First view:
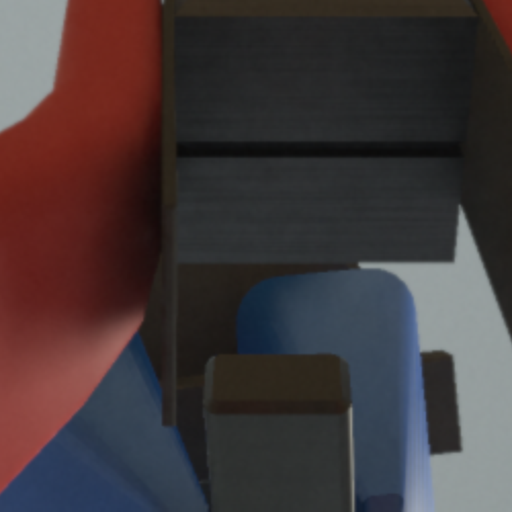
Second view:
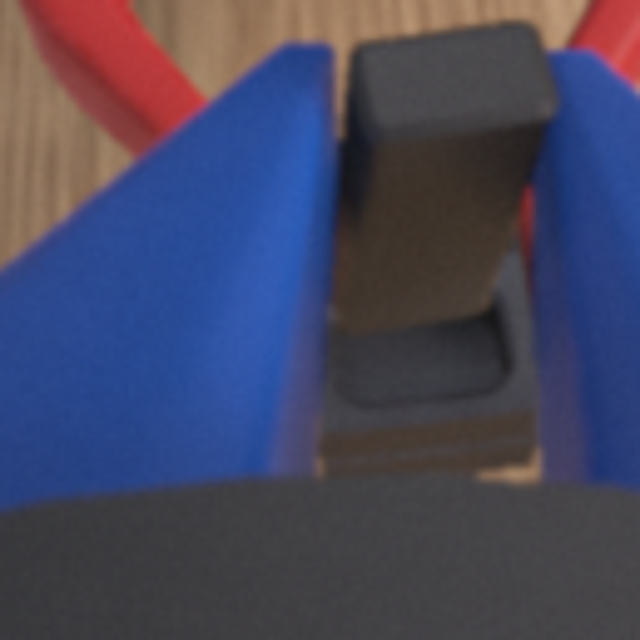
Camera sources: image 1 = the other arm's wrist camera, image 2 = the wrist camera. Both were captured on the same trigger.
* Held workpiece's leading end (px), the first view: [276, 376]
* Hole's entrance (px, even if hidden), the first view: [302, 206]
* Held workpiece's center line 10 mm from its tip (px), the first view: [280, 454]
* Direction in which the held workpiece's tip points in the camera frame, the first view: [-0.08, -0.92, -0.38]
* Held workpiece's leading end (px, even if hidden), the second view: [405, 286]
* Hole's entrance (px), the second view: [419, 342]
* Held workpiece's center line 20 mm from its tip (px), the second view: [425, 202]
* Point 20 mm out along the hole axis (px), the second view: [420, 269]
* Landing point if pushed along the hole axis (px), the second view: [406, 359]
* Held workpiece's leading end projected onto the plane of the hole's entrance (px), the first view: [283, 197]
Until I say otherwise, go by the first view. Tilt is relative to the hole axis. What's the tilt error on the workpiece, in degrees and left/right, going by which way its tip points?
4° left
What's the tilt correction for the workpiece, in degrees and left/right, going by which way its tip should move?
4° right
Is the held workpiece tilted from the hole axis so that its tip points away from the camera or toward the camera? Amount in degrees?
Toward, 3°
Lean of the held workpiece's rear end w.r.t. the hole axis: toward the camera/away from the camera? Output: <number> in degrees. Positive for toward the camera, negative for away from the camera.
-3
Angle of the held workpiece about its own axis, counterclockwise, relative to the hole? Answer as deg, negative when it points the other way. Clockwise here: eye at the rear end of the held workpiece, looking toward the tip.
5
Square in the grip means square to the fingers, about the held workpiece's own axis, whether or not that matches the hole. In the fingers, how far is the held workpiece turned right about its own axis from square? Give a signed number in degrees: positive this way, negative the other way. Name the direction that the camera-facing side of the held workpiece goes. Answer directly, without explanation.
-14
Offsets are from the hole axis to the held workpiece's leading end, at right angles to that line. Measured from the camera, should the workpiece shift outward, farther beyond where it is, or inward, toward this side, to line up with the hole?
Inward
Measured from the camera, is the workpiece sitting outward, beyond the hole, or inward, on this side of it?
Outward
